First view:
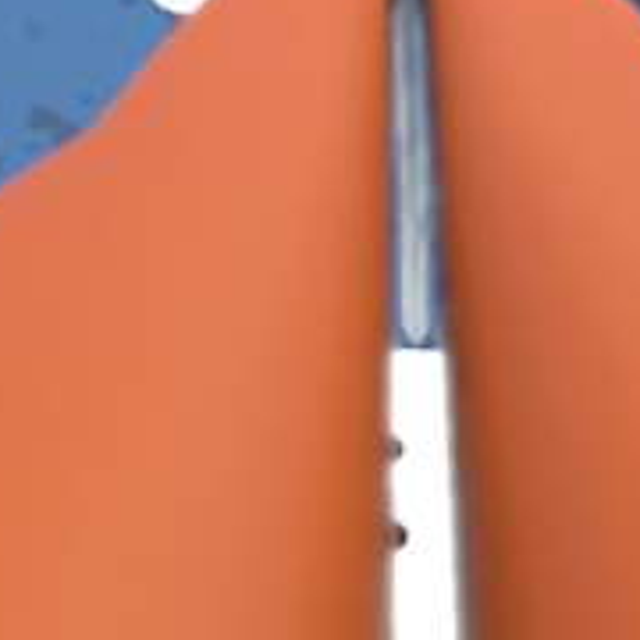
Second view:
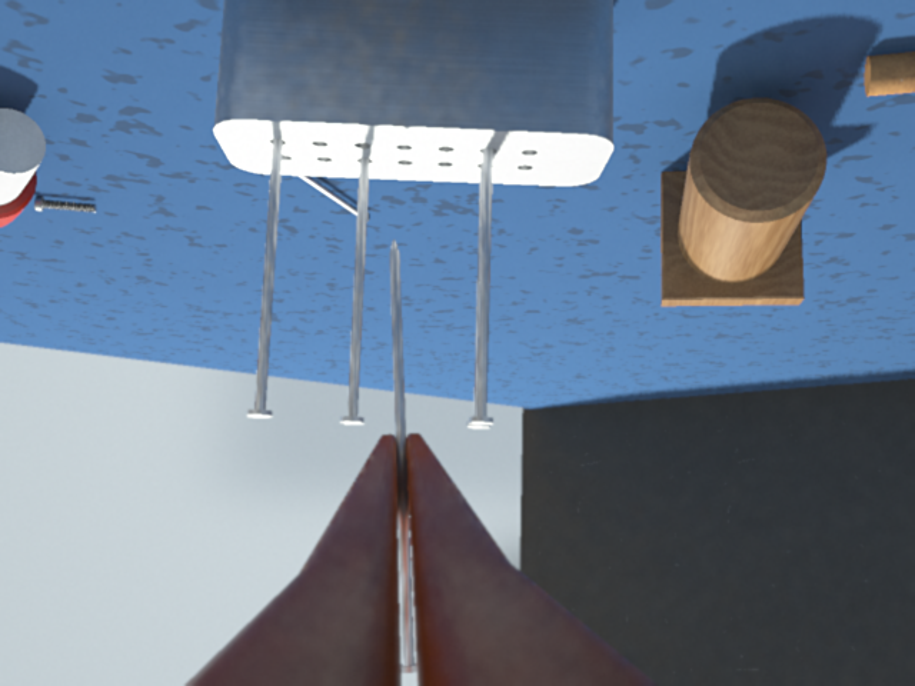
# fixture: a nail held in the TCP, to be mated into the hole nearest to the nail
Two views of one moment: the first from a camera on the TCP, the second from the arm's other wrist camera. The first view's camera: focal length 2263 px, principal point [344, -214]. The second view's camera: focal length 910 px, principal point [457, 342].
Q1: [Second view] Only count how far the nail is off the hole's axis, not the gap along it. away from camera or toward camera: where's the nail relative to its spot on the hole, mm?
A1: toward camera, 1.9 mm

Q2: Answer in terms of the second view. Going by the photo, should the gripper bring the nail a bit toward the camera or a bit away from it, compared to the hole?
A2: A bit away from the camera, 1.9 mm.

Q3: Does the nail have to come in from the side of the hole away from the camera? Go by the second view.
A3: No

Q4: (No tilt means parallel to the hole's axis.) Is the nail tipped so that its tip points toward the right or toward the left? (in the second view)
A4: Its tip points toward the left.

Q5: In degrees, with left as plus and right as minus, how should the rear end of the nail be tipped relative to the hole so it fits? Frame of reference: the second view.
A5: +4°

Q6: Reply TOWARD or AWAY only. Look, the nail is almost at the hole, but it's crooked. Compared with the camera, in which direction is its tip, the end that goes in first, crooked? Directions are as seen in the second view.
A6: AWAY

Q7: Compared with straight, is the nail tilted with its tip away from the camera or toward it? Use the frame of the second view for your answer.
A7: It's tilted with its tip away from the camera.

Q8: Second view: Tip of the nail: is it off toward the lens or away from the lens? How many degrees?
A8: Away from the lens, 3°

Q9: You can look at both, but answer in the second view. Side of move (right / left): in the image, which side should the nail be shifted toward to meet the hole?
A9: Right

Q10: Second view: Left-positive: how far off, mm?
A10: 1.4 mm
